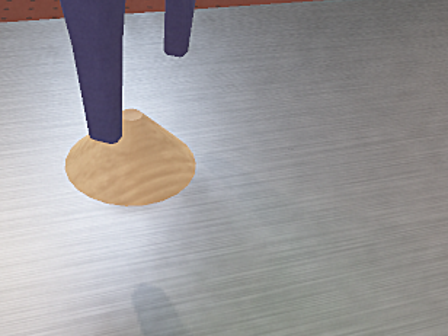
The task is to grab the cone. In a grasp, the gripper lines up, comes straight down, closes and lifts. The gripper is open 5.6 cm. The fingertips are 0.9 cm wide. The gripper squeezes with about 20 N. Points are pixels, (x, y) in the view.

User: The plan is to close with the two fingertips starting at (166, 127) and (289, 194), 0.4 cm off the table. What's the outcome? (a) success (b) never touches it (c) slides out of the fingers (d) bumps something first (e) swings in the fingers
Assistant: d
